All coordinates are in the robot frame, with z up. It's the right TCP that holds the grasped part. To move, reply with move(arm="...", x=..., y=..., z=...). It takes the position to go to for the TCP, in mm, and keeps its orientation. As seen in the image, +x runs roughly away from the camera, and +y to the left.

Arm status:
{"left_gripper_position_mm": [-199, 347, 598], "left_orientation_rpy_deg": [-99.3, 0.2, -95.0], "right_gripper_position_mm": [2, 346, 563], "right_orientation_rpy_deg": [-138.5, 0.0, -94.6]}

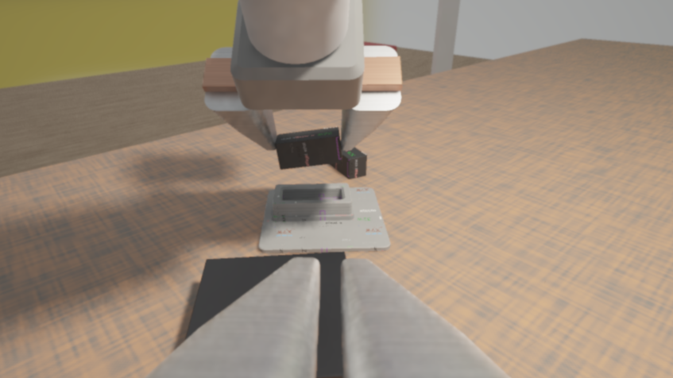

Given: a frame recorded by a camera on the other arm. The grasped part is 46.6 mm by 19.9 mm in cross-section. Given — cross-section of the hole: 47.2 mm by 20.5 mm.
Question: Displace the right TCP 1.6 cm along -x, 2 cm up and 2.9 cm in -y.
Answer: move(arm="right", x=-14, y=317, z=583)
